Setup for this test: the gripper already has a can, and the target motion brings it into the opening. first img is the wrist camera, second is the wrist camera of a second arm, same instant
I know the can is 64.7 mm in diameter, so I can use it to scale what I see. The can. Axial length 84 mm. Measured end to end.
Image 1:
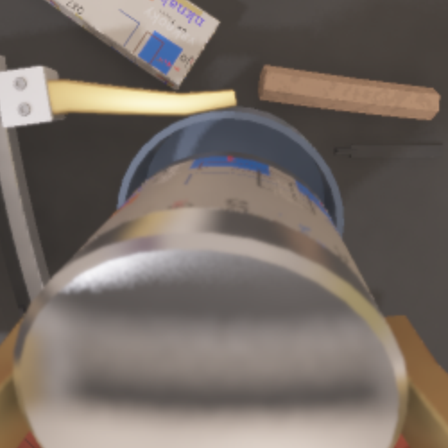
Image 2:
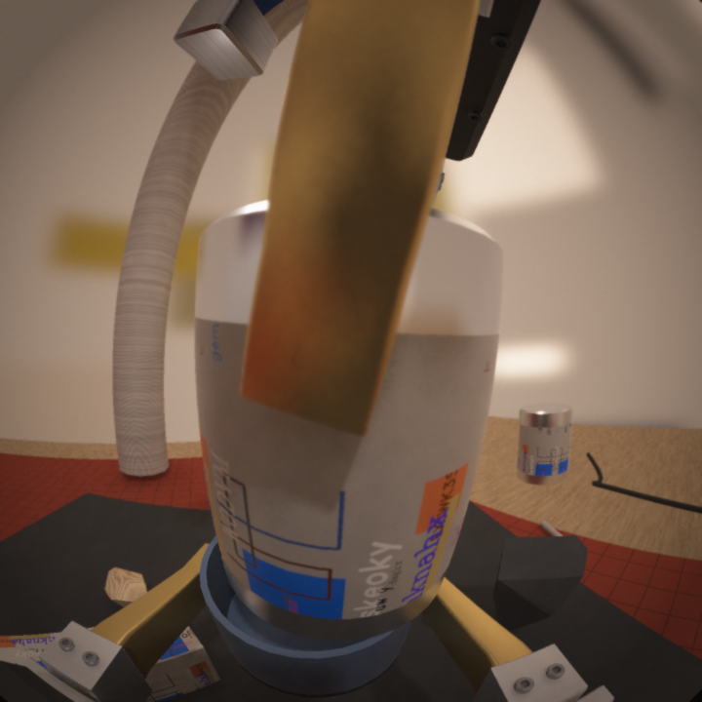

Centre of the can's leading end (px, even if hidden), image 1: (227, 254)
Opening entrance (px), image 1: (229, 222)
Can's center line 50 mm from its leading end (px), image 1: (217, 328)
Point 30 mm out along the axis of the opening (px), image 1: (223, 250)
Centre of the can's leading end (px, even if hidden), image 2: (335, 552)
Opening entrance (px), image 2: (310, 563)
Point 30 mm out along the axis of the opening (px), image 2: (306, 490)
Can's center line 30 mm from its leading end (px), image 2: (339, 470)
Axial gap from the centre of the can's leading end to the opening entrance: 7.9 mm
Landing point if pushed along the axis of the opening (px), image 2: (335, 568)
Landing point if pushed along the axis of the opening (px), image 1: (228, 247)

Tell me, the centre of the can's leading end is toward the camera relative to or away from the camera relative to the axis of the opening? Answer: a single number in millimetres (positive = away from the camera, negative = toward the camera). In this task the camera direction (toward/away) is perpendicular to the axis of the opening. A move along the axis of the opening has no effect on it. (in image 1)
8.1

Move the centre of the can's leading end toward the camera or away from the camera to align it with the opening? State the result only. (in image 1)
Toward

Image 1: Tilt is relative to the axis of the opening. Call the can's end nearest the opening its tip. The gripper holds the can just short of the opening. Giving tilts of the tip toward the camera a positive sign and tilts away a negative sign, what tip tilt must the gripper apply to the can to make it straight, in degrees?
-2°

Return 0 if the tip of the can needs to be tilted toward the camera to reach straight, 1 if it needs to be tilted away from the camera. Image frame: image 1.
1

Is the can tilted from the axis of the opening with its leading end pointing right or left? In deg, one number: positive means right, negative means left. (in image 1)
-1

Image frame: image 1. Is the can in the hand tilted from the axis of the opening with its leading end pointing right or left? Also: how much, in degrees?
Left, 1 degree
